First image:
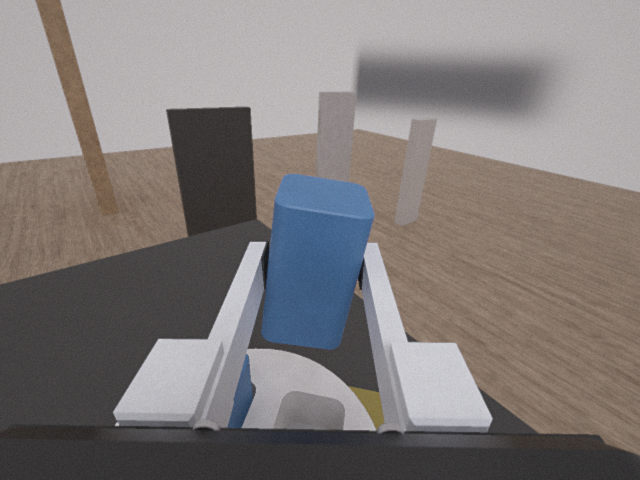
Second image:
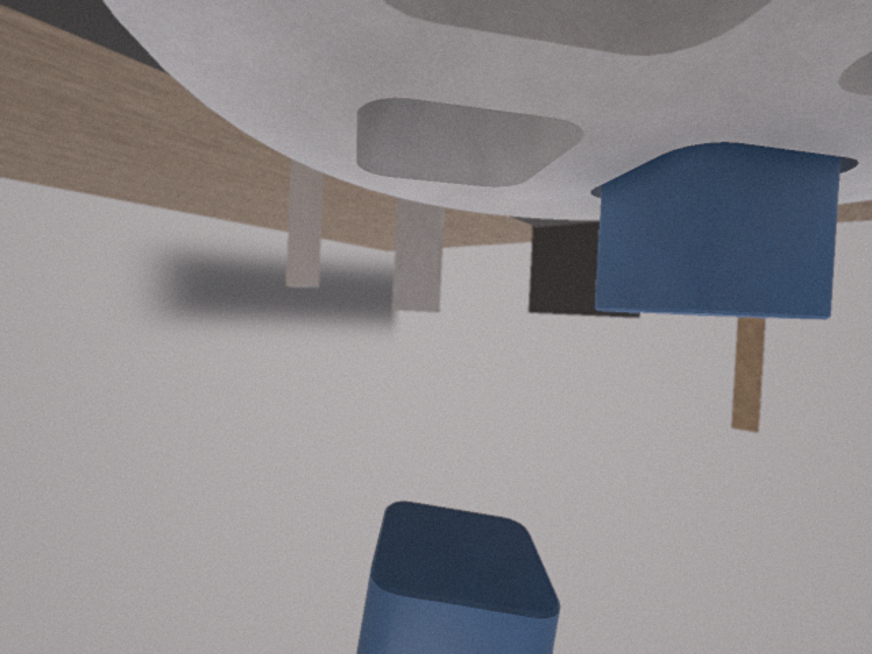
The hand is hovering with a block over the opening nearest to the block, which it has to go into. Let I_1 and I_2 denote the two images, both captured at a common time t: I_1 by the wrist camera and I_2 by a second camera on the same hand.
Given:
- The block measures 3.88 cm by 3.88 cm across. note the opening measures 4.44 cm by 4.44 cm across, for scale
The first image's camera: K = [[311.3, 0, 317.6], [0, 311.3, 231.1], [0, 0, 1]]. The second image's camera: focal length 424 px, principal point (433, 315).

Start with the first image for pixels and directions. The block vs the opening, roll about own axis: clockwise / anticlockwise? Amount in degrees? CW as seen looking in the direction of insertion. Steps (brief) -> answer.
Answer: Across its leading end, its midline runs from (267, 312) to (338, 322)
Matched to the opening, that would run from (268, 308) to (337, 326)
So it's rolled about 10° anticlockwise
Answer: 10° anticlockwise
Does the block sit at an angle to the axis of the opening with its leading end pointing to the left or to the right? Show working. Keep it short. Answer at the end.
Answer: Leading end at (302, 317)
50 mm back along its center line: (317, 234)
If it were straight, that would be at (304, 232)
The difference has a component of 13.1 px to the right
At about 2.23 px/mm, that's 13.1 / 2.23 = 5.9 mm
Its rear end leans asin(5.9 / 50) = 7° that way, so its leading end points to the left
Answer: Left
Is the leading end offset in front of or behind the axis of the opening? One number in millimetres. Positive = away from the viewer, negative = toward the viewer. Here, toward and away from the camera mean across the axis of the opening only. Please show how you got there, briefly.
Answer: The first image: leading end at (302, 317), opening at (308, 425)
The second image: leading end at (461, 546), opening at (456, 153)
Let g be the gap along the axis, d the offset away from the first image's camera, and s the offset to the right in the first image
s ≈ -5.4 mm
In the first image it looks 47.8 mm out along the axis: 0.51 g + 0.86 d + 0.02 s = 47.8
In the second image it looks 85.2 mm out along the axis: 0.94 g + 0.34 d = 85.2
Solving: g = 89.7 mm, d = 2.5 mm
Answer: 2.5
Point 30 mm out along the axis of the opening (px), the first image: (310, 395)
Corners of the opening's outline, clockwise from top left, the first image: (285, 388), (346, 401), (338, 472), (264, 454)
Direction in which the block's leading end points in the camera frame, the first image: [-0.16, 0.87, 0.46]
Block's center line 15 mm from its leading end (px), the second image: (450, 609)
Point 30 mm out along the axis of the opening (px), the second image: (450, 287)
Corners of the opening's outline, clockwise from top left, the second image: (355, 91), (603, 124), (515, 189), (356, 173)
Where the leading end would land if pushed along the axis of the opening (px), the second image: (480, 158)
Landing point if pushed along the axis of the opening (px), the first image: (300, 421)
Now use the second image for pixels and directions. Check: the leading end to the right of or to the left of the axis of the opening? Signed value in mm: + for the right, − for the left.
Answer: 5.3
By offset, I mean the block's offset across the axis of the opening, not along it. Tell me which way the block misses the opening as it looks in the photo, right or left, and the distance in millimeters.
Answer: Right, 5.3 millimeters
